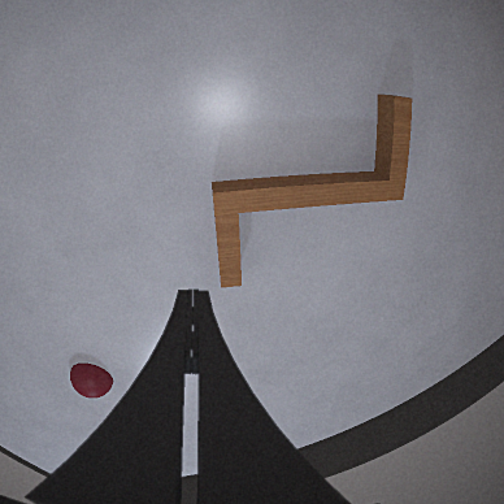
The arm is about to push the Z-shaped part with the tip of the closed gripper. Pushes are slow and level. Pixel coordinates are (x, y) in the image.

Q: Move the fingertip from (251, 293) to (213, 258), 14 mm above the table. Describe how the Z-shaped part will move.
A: It slides, and turns clockwise by about 15° (seen from above).
